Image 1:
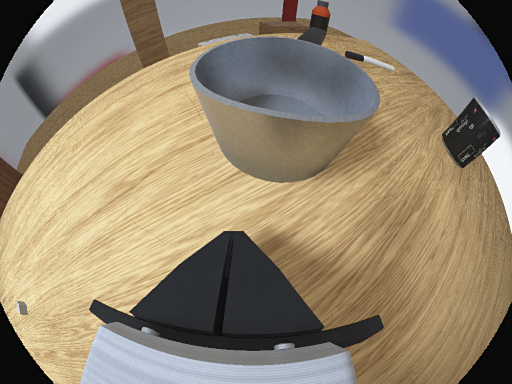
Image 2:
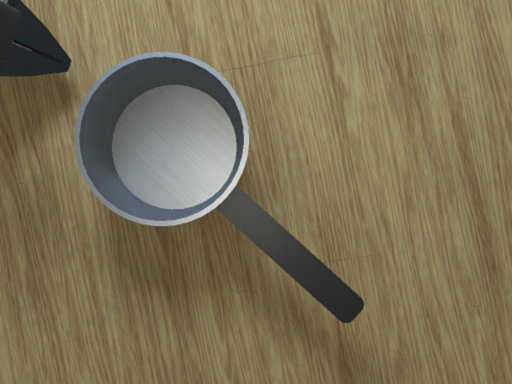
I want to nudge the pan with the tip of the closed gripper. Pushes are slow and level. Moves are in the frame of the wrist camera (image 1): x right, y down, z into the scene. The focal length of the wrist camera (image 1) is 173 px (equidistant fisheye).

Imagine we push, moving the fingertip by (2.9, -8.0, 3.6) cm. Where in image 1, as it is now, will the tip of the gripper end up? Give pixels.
(279, 117)

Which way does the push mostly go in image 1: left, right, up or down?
up

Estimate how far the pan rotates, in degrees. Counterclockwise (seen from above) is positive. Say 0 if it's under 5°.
0
